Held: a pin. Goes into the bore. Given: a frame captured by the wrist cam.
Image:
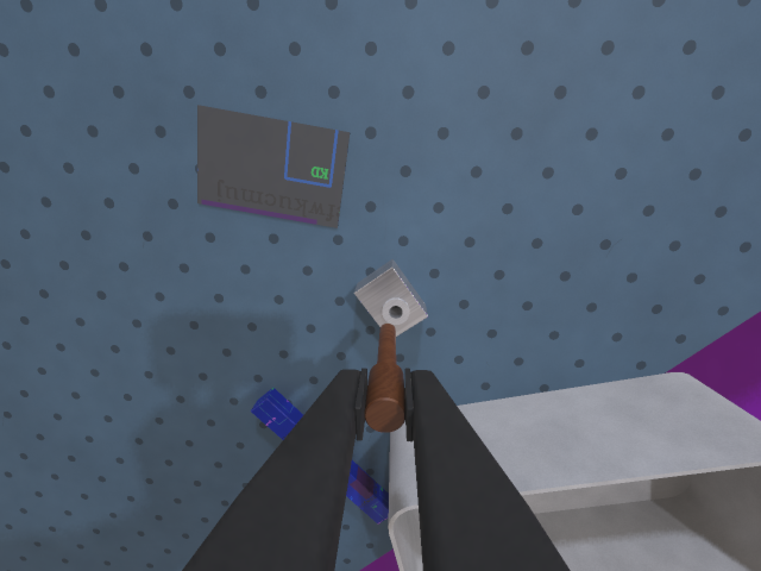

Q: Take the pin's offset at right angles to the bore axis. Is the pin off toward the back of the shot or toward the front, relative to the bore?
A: Toward the front

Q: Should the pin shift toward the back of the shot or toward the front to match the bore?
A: Toward the back

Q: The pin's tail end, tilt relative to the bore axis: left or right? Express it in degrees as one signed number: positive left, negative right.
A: 0

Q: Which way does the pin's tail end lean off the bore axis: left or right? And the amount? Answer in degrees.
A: 0°

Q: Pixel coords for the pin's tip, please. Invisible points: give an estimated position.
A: (387, 329)

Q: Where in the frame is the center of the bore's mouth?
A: (395, 312)

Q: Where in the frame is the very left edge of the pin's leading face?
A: (381, 329)

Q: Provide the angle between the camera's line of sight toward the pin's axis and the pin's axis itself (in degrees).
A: 25

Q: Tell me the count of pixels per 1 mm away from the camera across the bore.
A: 1.6

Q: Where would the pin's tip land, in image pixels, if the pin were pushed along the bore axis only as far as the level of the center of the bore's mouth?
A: (388, 307)

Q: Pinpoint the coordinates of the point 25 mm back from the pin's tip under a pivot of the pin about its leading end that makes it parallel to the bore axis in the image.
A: (386, 355)

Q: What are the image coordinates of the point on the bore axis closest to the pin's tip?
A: (396, 335)
